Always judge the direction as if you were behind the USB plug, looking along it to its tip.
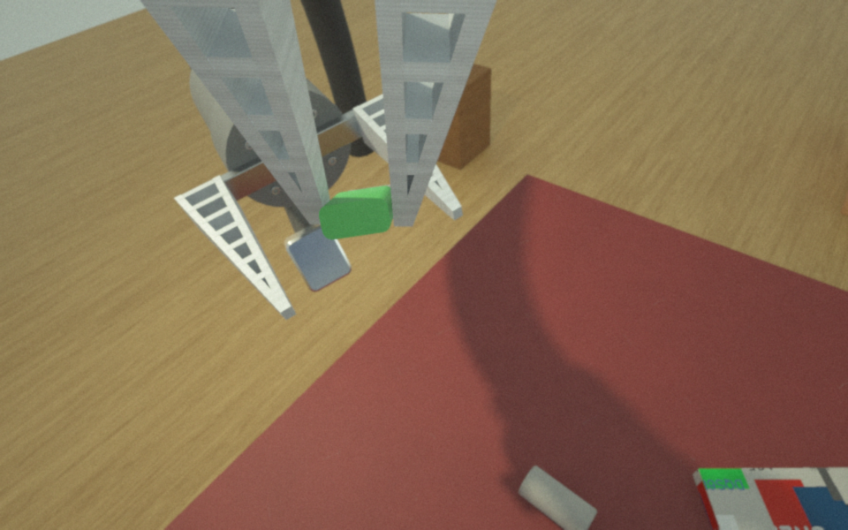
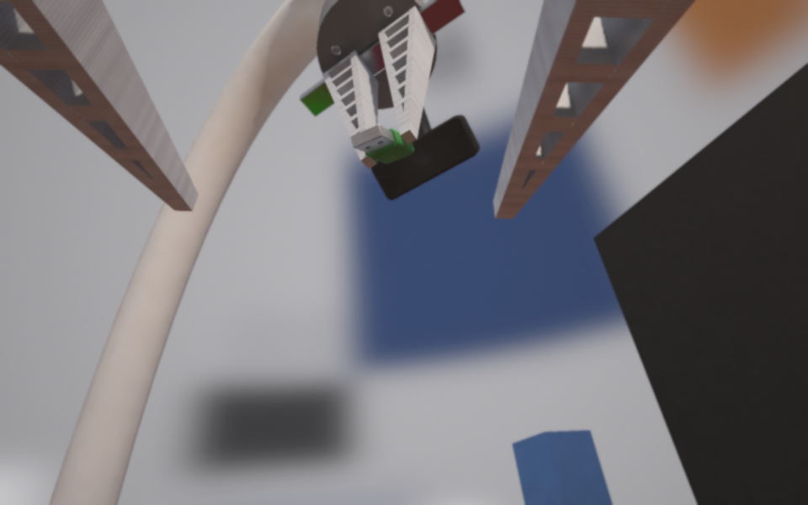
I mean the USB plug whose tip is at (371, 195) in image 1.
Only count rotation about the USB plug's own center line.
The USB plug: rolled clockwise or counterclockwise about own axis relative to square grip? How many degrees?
counterclockwise, 10 degrees

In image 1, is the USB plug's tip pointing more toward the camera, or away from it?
away

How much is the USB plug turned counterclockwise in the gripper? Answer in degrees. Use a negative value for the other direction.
10
